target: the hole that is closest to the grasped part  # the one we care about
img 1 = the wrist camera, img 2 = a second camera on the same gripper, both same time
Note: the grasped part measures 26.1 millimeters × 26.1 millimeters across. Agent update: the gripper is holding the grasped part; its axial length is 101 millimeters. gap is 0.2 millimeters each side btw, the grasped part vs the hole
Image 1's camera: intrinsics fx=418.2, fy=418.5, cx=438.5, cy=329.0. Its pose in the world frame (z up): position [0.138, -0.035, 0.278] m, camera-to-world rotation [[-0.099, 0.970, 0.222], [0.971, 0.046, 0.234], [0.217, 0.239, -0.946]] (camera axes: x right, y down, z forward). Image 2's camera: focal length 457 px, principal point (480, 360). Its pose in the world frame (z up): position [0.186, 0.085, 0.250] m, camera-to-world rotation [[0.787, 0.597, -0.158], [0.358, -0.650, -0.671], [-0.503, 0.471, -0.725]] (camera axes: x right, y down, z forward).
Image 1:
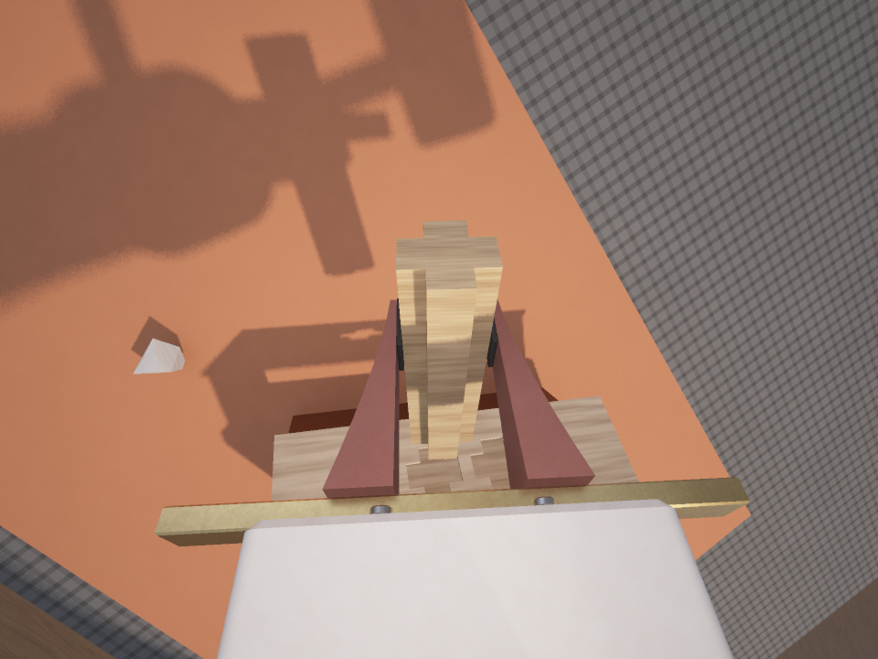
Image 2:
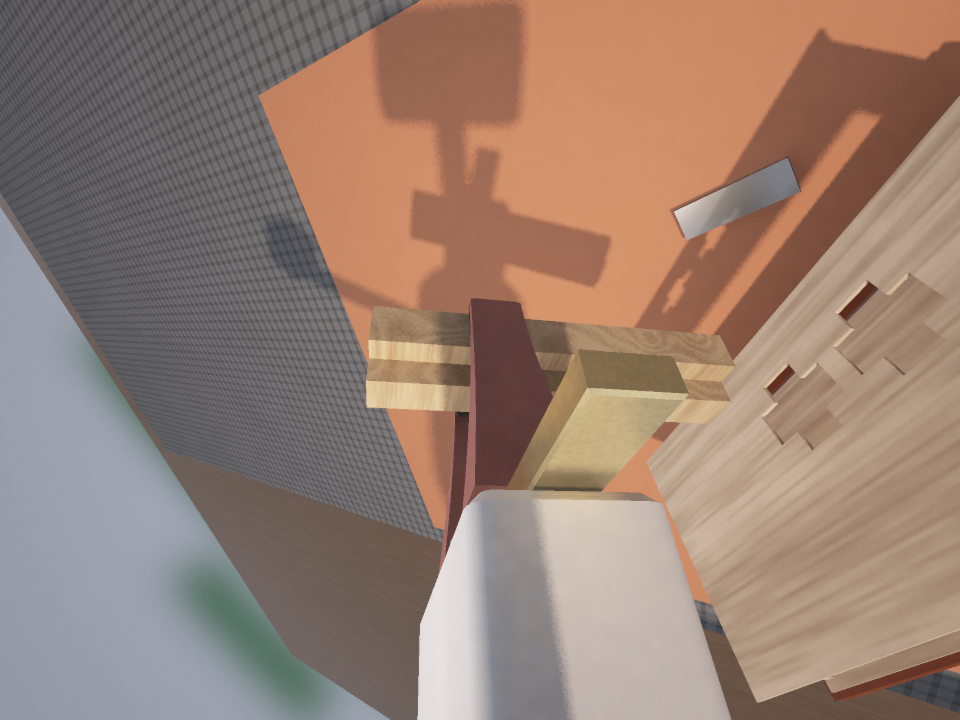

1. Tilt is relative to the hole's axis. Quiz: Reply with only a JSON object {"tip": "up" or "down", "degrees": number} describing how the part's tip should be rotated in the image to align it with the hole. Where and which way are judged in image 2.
{"tip": "down", "degrees": 2}
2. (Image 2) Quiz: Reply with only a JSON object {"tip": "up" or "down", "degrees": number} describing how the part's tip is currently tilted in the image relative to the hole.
{"tip": "up", "degrees": 2}
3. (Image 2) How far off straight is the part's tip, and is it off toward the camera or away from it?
6°, toward the camera
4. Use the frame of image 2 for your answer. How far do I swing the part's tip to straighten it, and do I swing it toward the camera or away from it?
6°, away from the camera
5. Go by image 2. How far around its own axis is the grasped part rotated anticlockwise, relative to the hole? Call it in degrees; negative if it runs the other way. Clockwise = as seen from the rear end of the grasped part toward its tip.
-8
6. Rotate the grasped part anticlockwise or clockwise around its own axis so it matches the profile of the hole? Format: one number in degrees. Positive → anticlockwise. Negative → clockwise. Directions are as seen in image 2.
8
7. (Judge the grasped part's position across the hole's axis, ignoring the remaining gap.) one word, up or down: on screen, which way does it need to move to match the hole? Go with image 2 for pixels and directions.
down
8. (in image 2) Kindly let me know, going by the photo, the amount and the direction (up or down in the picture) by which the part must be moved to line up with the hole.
Down, 5.5 mm
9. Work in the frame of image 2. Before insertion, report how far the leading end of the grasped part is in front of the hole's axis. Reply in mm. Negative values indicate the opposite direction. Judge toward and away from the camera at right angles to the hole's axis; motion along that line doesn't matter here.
-5.2
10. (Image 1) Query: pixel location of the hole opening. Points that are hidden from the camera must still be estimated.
(434, 472)
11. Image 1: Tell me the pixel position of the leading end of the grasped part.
(441, 430)
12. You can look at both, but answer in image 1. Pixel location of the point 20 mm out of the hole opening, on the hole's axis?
(439, 457)
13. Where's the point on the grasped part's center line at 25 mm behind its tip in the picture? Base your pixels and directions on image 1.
(442, 401)
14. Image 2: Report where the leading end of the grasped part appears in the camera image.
(703, 377)
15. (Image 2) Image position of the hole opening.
(798, 404)
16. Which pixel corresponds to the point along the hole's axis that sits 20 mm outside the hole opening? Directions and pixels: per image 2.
(748, 400)
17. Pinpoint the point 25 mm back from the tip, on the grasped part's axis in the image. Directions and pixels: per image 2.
(628, 372)
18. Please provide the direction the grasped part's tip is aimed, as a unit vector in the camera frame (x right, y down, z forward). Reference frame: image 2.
[0.98, 0.07, 0.17]
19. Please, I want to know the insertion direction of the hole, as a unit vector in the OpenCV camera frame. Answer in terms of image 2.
[0.96, 0.10, 0.27]
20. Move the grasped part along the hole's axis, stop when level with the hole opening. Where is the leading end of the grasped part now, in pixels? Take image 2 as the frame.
(785, 386)
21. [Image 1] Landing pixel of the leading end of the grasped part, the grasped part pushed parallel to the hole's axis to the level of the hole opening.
(432, 457)
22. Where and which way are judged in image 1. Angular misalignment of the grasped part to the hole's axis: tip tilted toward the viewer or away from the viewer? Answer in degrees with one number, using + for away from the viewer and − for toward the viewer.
0
